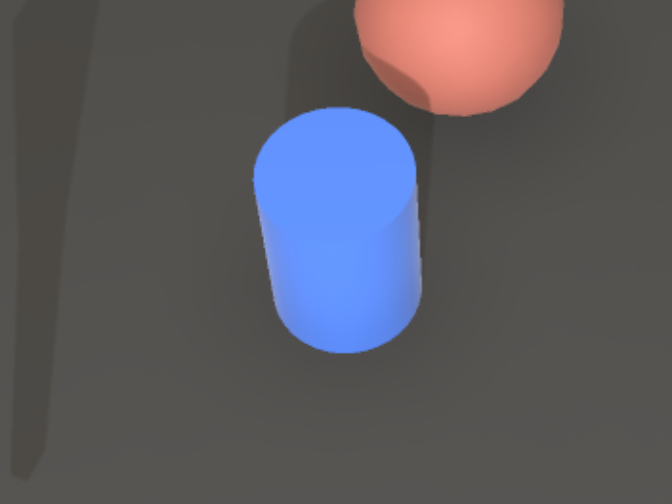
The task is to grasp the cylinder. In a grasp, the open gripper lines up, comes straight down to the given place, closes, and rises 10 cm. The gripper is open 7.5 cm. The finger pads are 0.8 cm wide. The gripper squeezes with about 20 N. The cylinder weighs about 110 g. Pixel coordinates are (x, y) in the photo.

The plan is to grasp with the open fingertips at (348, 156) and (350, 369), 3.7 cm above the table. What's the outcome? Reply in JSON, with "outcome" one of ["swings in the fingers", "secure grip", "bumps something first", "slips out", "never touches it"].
{"outcome": "secure grip"}
